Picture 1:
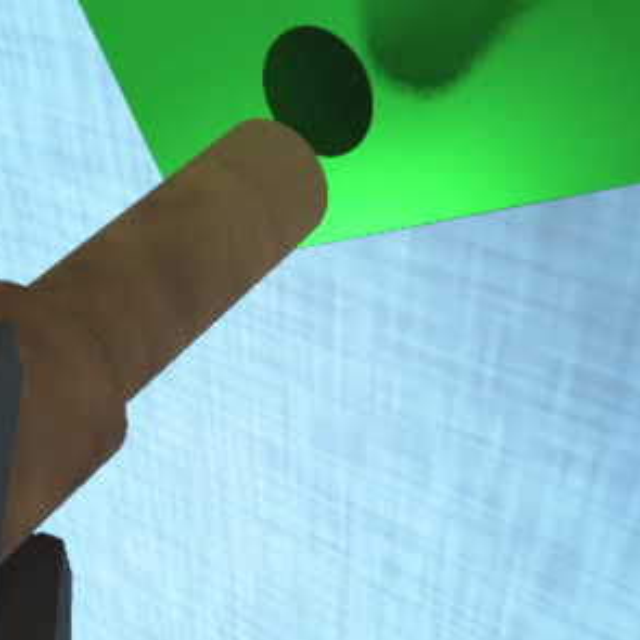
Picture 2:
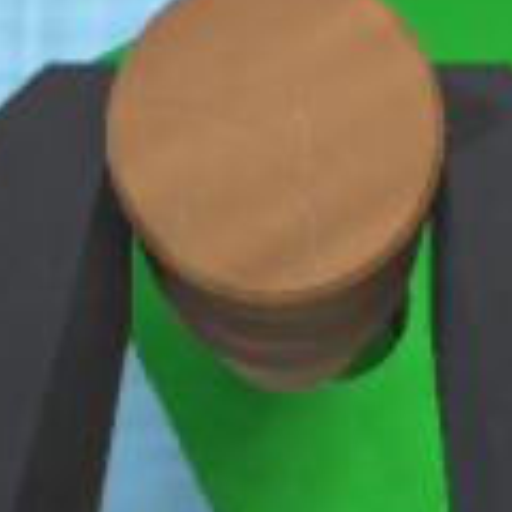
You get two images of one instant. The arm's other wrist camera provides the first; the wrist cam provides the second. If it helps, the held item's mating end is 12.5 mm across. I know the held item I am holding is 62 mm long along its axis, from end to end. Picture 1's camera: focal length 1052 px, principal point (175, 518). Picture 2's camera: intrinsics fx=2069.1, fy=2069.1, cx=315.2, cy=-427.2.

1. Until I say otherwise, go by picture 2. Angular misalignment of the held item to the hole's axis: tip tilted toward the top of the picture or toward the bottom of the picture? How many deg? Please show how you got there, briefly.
Tip at (289, 306)
50 mm back along its center line: (279, 173)
If it were straight, that would be at (279, 133)
The difference has a component of 39.9 px toward the bottom of the picture
At about 17.96 px/mm, that's 39.9 / 17.96 = 2.2 mm
Its rear end leans asin(2.2 / 50) = 3° that way, so its tip points toward the top of the picture
Final answer: Up, 3°
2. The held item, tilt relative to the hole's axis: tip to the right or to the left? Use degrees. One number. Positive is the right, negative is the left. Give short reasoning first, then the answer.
Tip at (289, 306)
50 mm back along its center line: (279, 173)
If it were straight, that would be at (279, 133)
The difference has a component of 0.1 px to the right
At about 17.86 px/mm, that's 0.1 / 17.86 = 0.0 mm
Its rear end leans asin(0.0 / 50) = 0° that way
Final answer: 0
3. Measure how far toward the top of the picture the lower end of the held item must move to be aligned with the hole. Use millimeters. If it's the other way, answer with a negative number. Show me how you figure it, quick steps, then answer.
Tip at (289, 306), hole at (329, 296)
Gap along the axis ≈ 10.2 mm
Pushed straight in, it lands at (290, 330)
Its miss has a component of 34.2 px toward the bottom of the picture
Scale that way ≈ 12.78 px/mm
Offset = 34.2 / 12.78 = 2.7 mm
Final answer: 2.7
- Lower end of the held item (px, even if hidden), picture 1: (279, 175)
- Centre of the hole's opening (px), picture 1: (316, 93)
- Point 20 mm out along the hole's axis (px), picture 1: (192, 183)
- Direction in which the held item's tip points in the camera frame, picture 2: [0.00, 0.46, 0.89]
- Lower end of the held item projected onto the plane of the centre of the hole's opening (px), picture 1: (337, 130)
